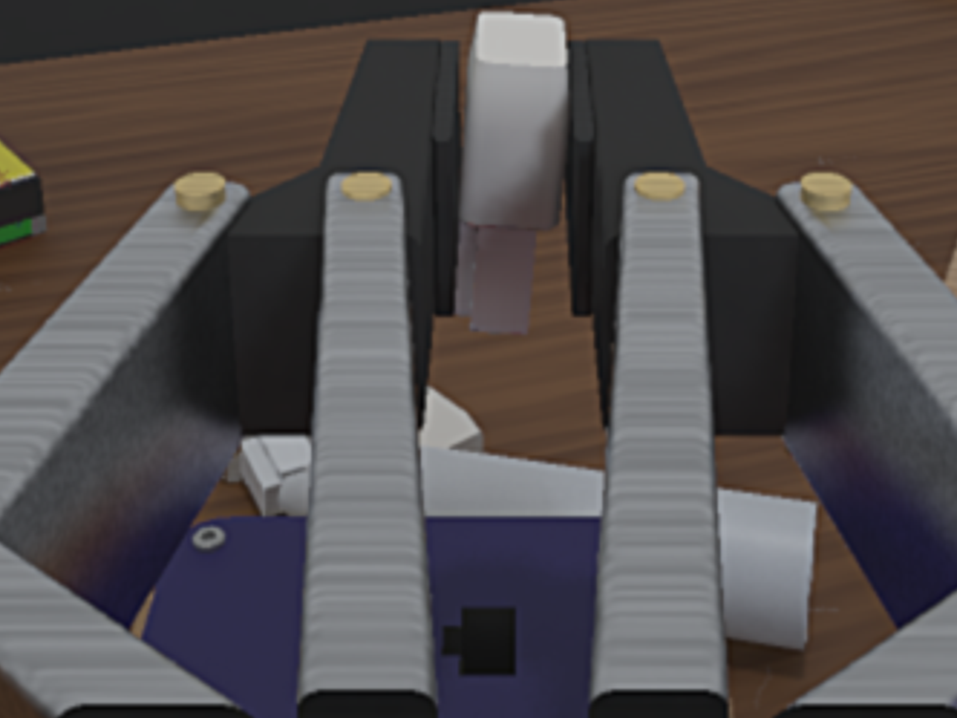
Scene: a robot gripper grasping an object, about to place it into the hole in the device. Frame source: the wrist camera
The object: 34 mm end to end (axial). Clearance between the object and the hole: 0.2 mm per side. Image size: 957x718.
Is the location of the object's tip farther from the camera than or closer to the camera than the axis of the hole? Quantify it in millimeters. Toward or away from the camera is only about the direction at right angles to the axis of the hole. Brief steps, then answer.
Leading end at (499, 307), hole at (487, 640)
Gap along the axis ≈ 44.1 mm
Pushed straight in, it lands at (500, 608)
Its miss has a component of 32.0 px farther from the camera
Scale that way ≈ 5.67 px/mm
Offset = 32.0 / 5.67 = 5.6 mm
Answer: Farther, 5.6 mm
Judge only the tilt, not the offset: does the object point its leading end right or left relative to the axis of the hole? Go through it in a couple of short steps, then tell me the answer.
Leading end at (499, 307)
30 mm back along its center line: (518, 74)
If it were straight, that would be at (498, 74)
The difference has a component of 20.2 px right
At about 8.93 px/mm, that's 20.2 / 8.93 = 2.3 mm
Its top leans asin(2.3 / 30) = 4° that way, so its leading end points left
Answer: Left
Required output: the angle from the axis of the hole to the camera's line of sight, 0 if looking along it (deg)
48 deg
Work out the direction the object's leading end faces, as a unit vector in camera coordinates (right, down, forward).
[-0.08, 0.94, 0.34]
